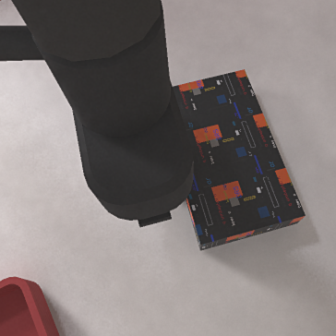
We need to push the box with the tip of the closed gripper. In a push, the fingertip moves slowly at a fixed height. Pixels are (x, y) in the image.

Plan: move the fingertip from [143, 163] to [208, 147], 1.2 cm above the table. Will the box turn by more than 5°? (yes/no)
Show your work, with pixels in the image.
In the image, it goes mostly right.
The center of mass is at [223, 154].
The push's line passes above the center of mass.
Pushing right, above the center of mass, turns it clockwise.
Answer: yes
